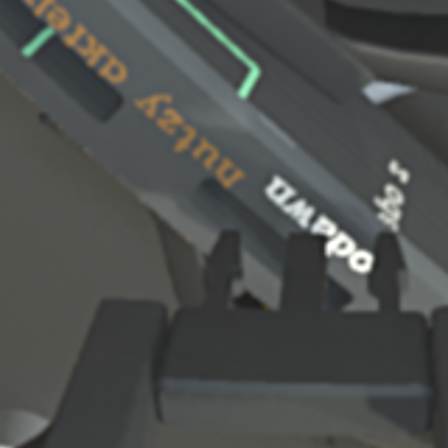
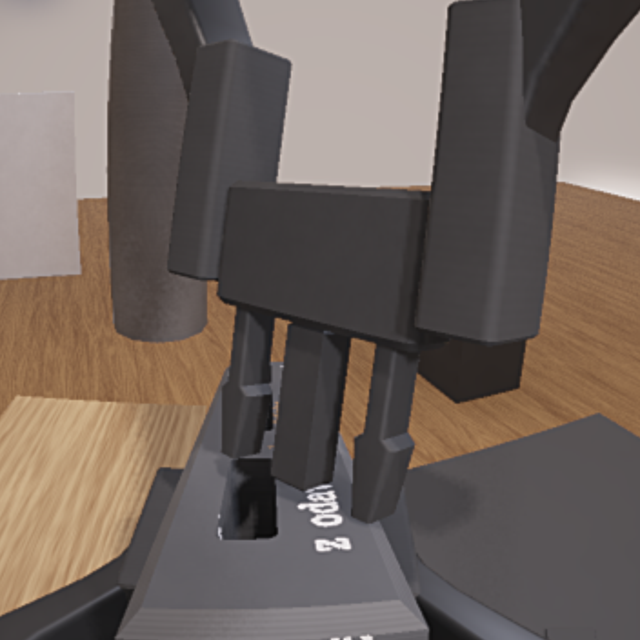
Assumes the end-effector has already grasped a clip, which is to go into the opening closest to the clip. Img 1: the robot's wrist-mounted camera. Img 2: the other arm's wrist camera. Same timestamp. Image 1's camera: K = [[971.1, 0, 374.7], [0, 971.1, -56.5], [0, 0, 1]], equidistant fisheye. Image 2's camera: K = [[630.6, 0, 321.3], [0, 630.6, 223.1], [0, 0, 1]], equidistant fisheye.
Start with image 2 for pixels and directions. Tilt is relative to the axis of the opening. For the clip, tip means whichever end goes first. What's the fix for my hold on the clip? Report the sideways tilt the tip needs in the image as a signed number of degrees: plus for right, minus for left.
8°
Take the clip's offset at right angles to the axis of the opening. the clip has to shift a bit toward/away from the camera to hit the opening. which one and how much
away, 2.5 mm
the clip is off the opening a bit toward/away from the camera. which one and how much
toward, 2.5 mm
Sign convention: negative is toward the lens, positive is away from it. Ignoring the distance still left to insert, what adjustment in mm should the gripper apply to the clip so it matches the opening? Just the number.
2.5
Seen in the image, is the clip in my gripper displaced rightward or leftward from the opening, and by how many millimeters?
Rightward, 6.6 mm
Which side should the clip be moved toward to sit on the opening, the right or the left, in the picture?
left
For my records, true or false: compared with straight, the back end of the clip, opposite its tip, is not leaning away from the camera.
True
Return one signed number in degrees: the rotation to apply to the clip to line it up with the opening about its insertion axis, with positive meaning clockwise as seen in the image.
43
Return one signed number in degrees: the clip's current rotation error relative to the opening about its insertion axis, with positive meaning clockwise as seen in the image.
-43
